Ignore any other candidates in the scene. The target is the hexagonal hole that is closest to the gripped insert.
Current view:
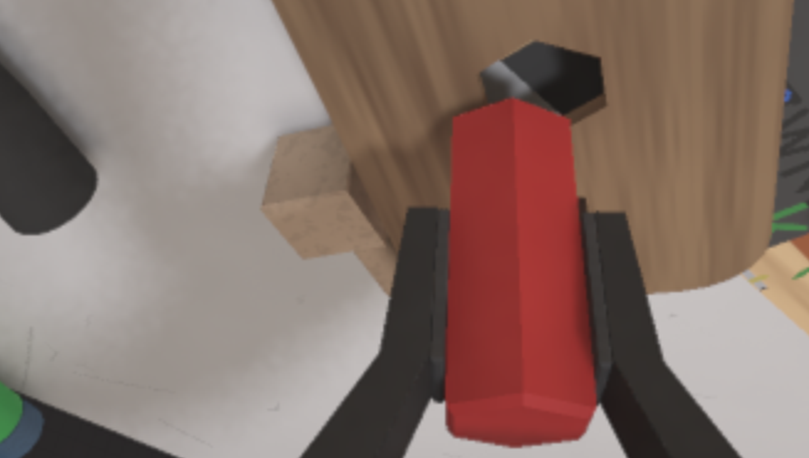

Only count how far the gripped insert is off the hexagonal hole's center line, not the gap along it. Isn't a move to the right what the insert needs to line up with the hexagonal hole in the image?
Yes
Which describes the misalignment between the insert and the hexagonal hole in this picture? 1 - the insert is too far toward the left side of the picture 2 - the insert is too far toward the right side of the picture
1
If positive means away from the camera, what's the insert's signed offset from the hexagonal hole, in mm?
+8.3 mm
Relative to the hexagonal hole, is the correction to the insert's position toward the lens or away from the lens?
Toward the lens
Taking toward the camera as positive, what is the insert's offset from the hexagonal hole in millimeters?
-8.3 mm
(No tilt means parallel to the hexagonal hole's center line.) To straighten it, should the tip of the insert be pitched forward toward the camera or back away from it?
The tip should be pitched back away from the camera.
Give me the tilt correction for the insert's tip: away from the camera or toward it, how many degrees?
Away from the camera, 6°
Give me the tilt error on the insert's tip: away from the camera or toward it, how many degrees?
Toward the camera, 6°
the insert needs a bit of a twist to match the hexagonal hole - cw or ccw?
ccw
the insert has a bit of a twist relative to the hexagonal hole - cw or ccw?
cw
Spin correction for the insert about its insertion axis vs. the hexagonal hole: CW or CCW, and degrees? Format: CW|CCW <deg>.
CCW 13
